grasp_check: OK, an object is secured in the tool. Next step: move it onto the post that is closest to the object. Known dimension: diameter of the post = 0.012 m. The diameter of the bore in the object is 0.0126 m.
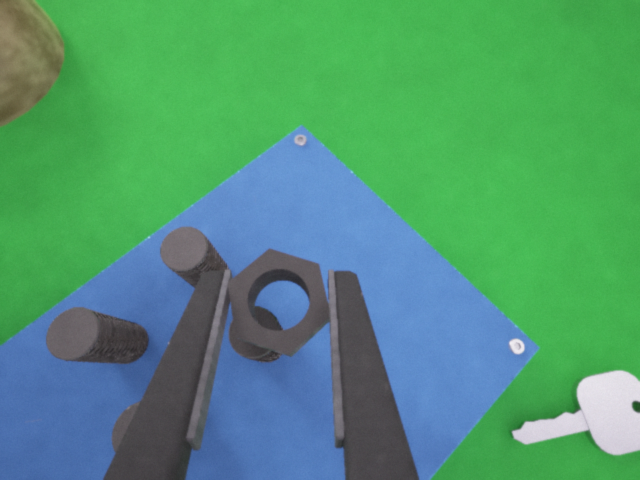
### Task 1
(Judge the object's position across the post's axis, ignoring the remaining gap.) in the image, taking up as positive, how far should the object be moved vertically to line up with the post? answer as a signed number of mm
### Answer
-5.3 mm

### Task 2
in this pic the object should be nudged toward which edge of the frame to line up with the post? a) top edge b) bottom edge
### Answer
b

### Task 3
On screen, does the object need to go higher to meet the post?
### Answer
No

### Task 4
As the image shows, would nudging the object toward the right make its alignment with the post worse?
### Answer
Yes
